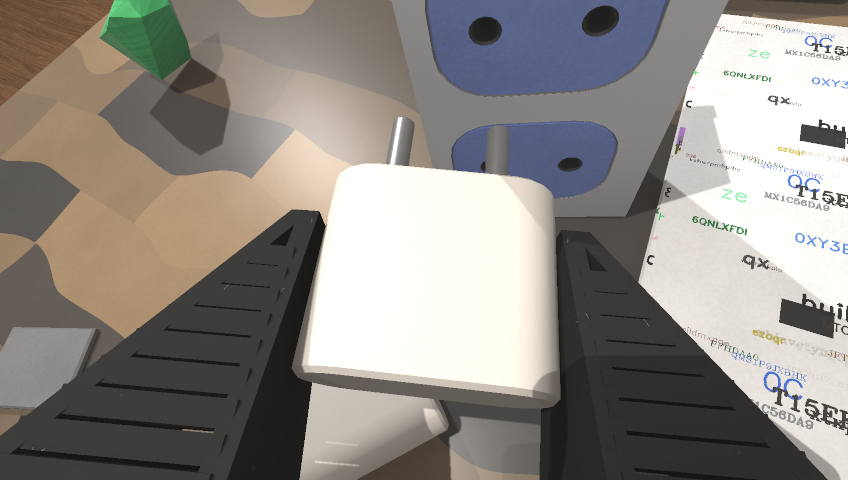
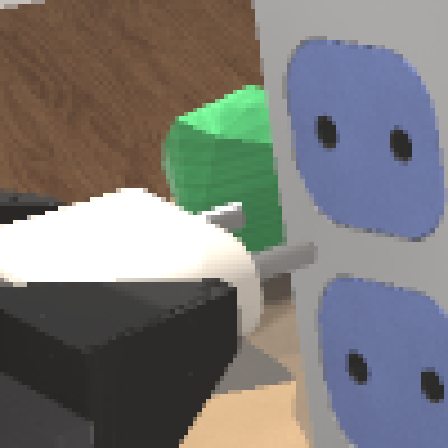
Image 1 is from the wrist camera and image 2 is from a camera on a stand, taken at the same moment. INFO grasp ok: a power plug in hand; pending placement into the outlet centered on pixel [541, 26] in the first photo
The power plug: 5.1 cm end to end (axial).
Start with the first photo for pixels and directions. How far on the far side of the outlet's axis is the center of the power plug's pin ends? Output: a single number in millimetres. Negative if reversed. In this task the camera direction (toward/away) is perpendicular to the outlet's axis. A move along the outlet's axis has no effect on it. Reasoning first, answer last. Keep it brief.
The first photo: tip at [451, 126], outlet at [541, 26]
The second photo: tip at [274, 232], outlet at [363, 139]
Let g be the gap along the axis, d the offset away from the first photo's camera, and s the offset to the right in the first photo
s ≈ -16.0 mm
In the first photo it looks 15.2 mm out along the axis: 0.61 g + 0.78 d + 0.12 s = 15.2
In the second photo it looks 10.0 mm across the axis (down is positive): 0.94 d + 0.33 s = 10.0
Solving: g = 7.3 mm, d = 16.3 mm
Answer: 16.3
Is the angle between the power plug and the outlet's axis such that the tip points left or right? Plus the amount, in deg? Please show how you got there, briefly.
Tip at [451, 126]
50 mm back along its center line: [424, 384]
If it were straight, that would be at [430, 385]
The difference has a component of 6.2 px left
At about 6.64 px/mm, that's 6.2 / 6.64 = 0.9 mm
Its back end leans asin(0.9 / 50) = 1° that way, so its tip points right
Answer: 1° right
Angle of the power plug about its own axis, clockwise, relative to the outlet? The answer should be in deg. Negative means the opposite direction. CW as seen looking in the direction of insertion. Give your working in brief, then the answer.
Across its tip, its midline runs from [394, 121] to [508, 131]
Matched to the outlet, that would run from [395, 128] to [509, 124]
So it's rolled about 10° clockwise
Answer: 10
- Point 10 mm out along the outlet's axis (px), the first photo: [543, 68]
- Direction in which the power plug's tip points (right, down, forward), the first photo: [0.11, -0.89, 0.45]
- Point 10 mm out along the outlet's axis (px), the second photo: [312, 154]
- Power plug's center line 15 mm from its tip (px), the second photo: [196, 257]
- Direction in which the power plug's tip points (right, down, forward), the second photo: [0.74, -0.21, 0.64]
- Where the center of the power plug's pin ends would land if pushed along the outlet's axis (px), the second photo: [311, 220]
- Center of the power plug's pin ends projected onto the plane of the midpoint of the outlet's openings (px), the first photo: [453, 99]
